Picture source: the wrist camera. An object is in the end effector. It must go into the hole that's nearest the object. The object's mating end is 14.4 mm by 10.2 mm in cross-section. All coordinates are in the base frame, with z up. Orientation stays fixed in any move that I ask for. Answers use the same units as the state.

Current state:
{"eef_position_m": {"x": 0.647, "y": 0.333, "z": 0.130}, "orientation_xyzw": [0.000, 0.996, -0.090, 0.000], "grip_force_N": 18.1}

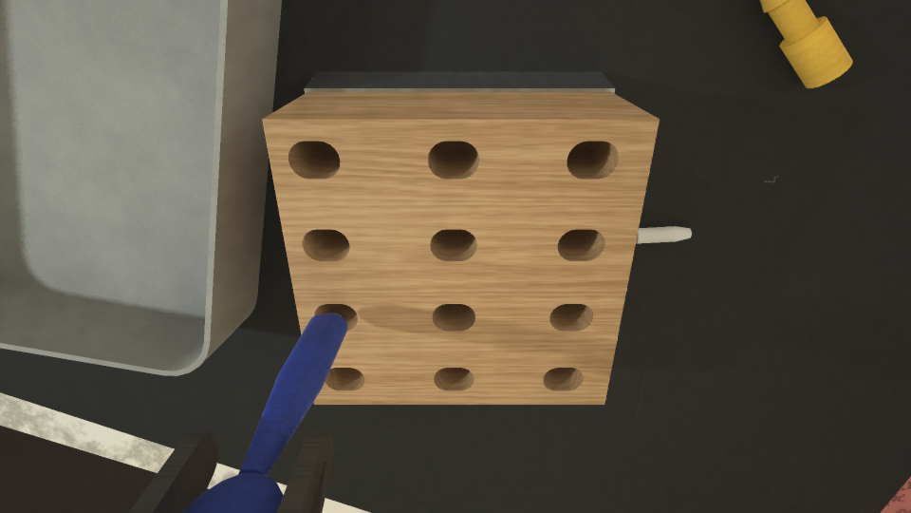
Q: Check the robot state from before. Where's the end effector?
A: {"x": 0.647, "y": 0.333, "z": 0.130}
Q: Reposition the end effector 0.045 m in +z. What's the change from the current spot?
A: {"x": 0.000, "y": 0.000, "z": 0.045}
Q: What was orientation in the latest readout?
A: [0.000, 0.996, -0.090, 0.000]
